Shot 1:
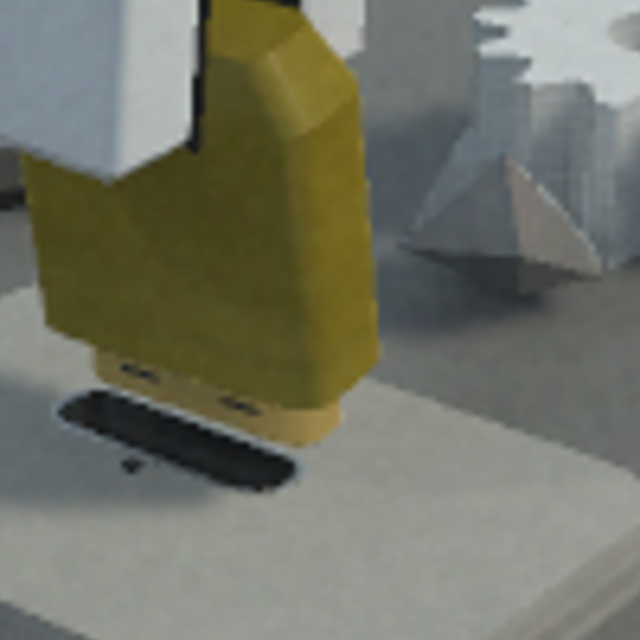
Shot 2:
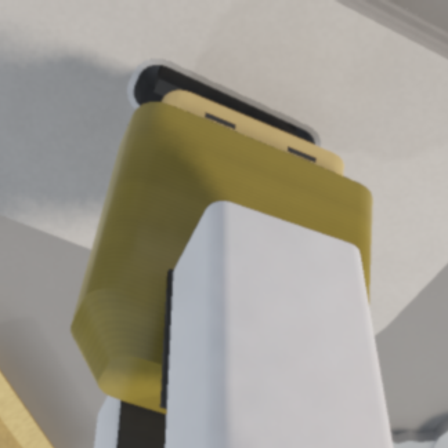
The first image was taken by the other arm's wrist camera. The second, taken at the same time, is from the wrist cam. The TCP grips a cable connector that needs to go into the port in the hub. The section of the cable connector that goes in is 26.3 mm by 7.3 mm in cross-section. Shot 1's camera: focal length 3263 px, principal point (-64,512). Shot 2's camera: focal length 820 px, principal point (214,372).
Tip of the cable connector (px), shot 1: (215,395)
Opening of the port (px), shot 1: (175,440)
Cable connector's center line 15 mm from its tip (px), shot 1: (200,263)
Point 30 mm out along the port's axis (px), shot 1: (172,152)
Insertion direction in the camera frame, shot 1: [0.05, 0.86, 0.51]
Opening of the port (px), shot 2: (226,120)
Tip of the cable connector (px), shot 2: (252,140)
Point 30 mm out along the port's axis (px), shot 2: (210,269)
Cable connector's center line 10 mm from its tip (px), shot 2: (244,195)
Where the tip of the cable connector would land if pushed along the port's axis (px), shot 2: (253,119)
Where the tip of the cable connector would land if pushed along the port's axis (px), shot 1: (215,442)

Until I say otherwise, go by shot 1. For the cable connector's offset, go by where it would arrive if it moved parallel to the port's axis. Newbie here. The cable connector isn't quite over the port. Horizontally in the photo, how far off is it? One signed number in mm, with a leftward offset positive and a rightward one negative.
-4 mm

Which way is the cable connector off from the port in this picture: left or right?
right

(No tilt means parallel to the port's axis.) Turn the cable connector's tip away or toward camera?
toward

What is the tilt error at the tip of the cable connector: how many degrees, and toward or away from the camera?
7° away from the camera

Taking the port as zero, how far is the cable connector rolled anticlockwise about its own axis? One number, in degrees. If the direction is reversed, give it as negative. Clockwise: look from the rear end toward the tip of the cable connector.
+2

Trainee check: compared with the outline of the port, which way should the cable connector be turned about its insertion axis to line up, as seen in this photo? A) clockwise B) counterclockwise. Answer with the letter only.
A

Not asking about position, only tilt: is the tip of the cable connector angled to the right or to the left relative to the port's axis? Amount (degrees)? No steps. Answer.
Right, 5 degrees

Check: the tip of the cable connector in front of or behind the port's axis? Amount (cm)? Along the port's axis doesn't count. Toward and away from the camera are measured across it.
In front, 0.1 cm

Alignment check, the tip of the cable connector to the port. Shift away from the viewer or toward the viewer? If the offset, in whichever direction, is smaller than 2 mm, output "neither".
neither

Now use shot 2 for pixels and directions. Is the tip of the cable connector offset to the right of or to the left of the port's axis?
Right

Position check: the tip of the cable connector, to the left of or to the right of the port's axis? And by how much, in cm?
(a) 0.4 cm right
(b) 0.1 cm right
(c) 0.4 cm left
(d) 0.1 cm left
a

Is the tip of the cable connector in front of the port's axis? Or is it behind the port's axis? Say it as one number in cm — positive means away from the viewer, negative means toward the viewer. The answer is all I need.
-0.1
